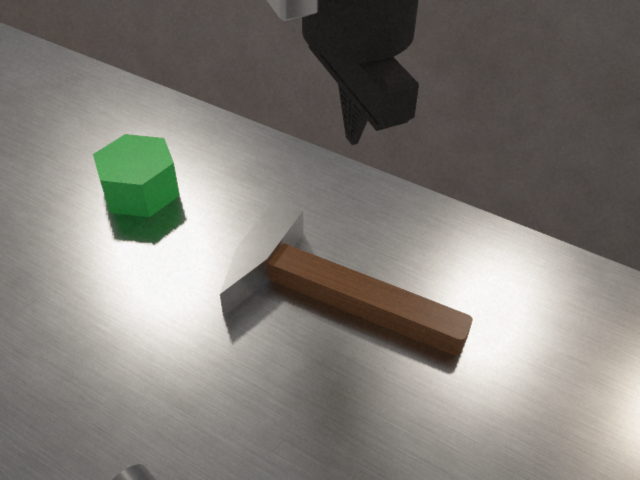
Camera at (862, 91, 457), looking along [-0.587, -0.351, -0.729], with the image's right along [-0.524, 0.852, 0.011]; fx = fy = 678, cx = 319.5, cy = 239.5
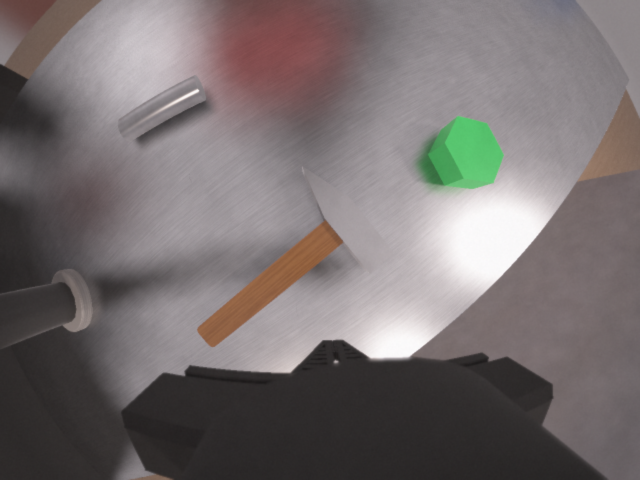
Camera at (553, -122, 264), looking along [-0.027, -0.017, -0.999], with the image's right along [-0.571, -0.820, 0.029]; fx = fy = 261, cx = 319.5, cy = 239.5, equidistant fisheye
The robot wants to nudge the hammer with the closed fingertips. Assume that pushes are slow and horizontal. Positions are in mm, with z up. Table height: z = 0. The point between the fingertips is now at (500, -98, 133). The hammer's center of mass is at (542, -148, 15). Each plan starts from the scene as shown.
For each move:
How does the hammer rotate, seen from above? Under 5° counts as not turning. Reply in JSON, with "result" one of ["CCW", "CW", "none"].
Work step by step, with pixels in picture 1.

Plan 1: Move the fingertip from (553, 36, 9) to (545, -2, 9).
Center of mass: (272, 254)
Path: (460, 360) to (421, 332)
Looking along the push, its line passes 26 mm right of the center of mass.
The fingertip meets that side 74° from head-on, so it slides along it, and the force ends up near the center of mass.
Answer: {"result": "none"}

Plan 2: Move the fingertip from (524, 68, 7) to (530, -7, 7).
Center of mass: (272, 254)
Path: (512, 354) to (423, 319)
The line of the push goes through the center of mass.
That leaves almost no lever to turn it.
Answer: {"result": "none"}
